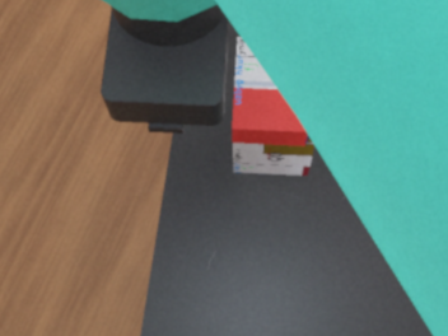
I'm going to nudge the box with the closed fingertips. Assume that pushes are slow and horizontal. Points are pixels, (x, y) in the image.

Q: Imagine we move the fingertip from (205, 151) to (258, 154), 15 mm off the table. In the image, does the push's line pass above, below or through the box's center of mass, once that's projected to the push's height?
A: Below it

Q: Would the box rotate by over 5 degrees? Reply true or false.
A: true
